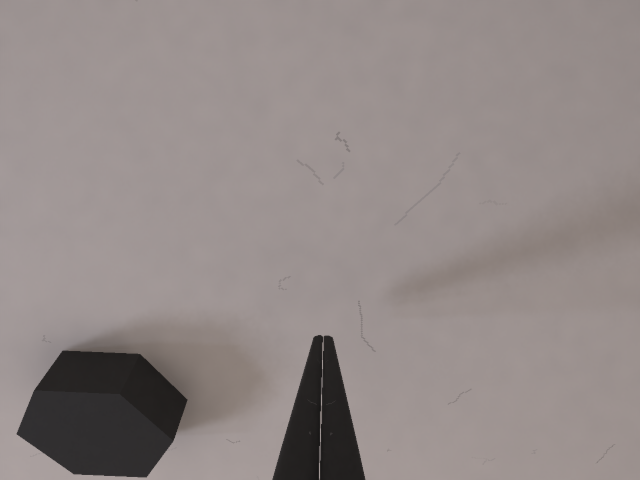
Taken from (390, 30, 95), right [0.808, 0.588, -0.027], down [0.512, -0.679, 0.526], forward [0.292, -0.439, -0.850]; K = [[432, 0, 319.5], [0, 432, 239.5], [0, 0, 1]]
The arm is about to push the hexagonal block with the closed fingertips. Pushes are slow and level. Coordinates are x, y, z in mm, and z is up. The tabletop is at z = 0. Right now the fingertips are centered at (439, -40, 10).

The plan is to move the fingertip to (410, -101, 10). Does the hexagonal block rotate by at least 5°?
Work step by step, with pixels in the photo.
The push goes from (323, 342) to (131, 411).
In the photo, it goes mostly left.
The center of mass is at (105, 416). Projected to the push's height, it's at (102, 422).
The push's line passes through the center of mass.
Pushing left, through the center of mass, slides it with almost no turn.
Answer: No.
